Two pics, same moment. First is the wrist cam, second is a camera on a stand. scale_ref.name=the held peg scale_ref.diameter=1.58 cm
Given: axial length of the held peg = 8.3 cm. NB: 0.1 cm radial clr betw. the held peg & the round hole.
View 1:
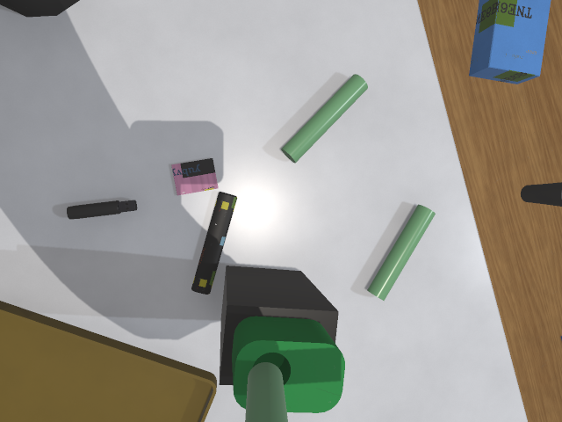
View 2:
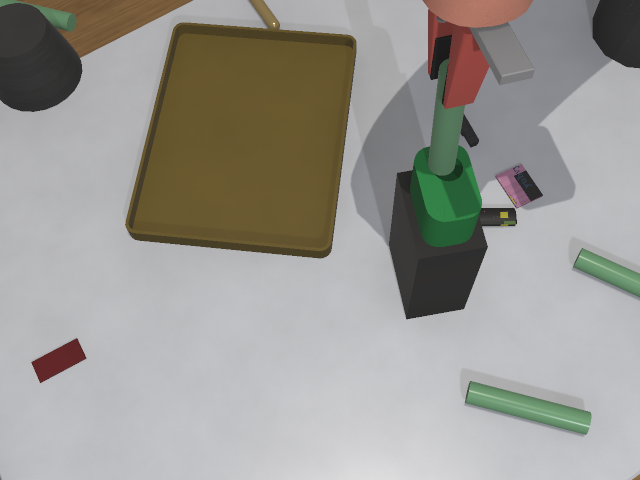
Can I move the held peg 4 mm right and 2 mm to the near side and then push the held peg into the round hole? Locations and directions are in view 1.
Not yet. Tilt the held peg's tail end 5° right, pivoting on its tip. Then make that move, and guide it straight in.
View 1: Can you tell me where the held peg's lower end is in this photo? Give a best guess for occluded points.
[265, 379]
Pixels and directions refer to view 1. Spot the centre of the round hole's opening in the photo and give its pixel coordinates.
[271, 371]
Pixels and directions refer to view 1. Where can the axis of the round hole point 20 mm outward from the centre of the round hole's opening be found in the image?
[277, 393]
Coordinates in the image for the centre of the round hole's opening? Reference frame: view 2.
[447, 168]
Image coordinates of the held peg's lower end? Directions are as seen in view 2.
[441, 164]
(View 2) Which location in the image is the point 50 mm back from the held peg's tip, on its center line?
[449, 111]
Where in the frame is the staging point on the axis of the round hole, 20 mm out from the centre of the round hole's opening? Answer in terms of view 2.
[451, 150]
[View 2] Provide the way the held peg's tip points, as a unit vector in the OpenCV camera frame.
[0.05, 0.49, 0.87]
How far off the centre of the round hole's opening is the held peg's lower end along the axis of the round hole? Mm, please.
1 mm
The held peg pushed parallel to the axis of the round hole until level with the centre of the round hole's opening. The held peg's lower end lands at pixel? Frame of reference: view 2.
[441, 165]
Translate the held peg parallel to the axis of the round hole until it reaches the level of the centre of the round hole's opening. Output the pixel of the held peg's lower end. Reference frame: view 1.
[265, 378]
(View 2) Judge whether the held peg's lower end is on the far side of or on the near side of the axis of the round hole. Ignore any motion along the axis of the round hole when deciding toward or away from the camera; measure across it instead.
Far side
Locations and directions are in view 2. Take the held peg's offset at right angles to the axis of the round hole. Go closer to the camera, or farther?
Closer.
